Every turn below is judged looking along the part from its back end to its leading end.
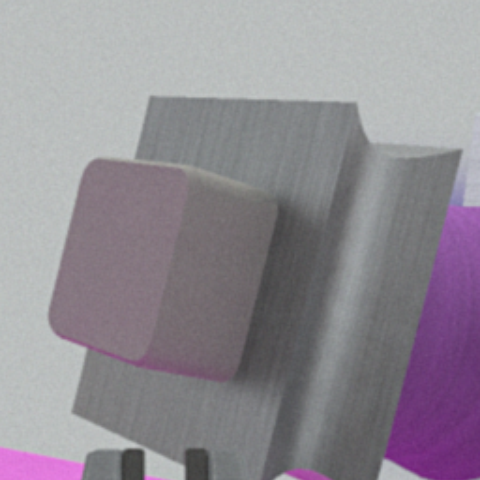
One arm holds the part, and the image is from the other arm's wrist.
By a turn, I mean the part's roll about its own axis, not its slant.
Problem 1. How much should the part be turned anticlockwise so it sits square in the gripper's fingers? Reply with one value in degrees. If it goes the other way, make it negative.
-4
